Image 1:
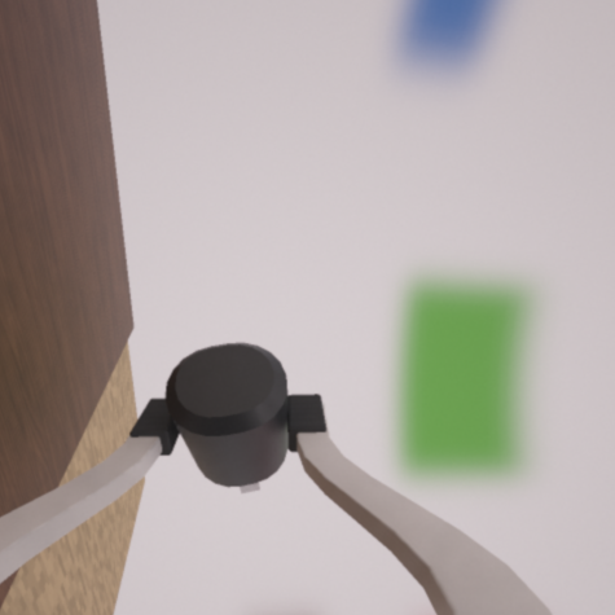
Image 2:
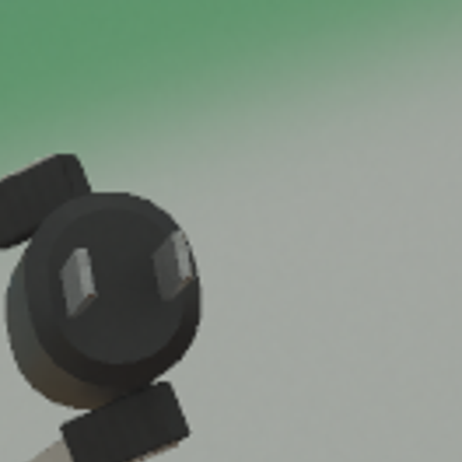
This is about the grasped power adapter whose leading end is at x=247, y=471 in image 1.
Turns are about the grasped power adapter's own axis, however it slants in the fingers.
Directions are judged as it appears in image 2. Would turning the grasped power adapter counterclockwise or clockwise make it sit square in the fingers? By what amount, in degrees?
11° counterclockwise
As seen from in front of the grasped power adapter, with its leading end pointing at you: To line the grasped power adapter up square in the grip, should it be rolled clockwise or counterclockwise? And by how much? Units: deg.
11° counterclockwise
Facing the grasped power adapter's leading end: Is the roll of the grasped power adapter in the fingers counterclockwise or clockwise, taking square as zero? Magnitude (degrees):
11° clockwise
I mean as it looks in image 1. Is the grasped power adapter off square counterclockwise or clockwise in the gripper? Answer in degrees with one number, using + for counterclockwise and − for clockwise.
11
